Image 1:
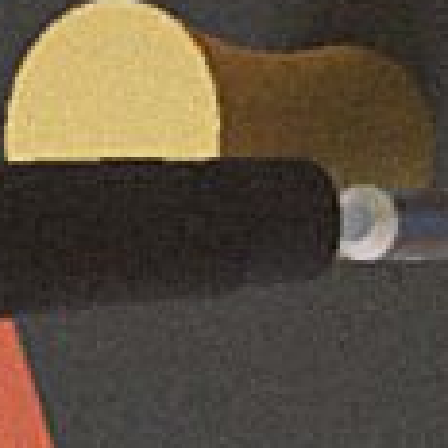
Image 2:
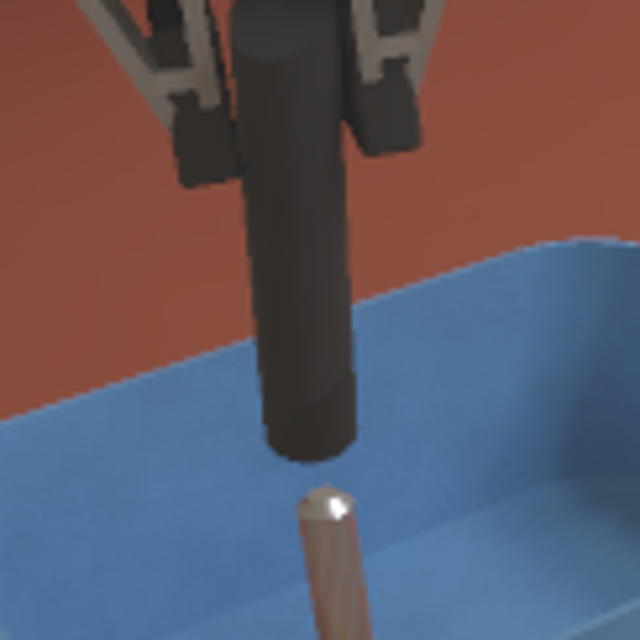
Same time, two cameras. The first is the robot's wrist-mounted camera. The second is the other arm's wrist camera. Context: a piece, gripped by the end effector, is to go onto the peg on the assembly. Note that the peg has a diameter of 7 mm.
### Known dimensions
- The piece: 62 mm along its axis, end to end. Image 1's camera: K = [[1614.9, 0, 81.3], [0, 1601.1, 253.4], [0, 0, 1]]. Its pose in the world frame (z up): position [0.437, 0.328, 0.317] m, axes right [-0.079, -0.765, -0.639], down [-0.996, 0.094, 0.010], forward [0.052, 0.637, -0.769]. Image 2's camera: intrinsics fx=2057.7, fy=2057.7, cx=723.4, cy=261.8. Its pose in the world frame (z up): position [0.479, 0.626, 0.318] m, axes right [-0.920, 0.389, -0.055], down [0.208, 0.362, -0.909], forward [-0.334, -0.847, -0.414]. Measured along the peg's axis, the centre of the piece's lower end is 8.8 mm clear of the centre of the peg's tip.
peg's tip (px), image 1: (353, 222)
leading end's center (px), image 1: (300, 219)
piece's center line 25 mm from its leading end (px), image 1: (53, 234)
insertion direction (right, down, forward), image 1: [0.64, -0.01, 0.77]
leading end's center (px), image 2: (311, 432)
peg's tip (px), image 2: (322, 494)
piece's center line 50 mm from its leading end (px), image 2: (289, 100)
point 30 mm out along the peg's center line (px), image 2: (288, 274)
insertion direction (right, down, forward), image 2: [0.06, 0.91, 0.41]
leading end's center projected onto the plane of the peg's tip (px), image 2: (321, 494)
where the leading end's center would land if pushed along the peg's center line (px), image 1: (353, 220)

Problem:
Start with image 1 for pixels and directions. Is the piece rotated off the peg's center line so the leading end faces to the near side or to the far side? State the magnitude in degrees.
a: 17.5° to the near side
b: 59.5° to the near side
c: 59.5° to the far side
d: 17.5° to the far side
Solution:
a

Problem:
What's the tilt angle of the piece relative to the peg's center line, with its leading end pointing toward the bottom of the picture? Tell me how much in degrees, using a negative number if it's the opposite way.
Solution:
-3.1

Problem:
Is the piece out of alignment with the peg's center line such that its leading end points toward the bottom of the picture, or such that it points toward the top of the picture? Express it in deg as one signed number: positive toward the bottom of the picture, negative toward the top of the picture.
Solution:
-3.1

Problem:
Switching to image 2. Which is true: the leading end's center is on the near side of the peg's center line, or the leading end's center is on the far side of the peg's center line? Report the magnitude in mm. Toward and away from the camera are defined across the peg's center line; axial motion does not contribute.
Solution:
0 mm
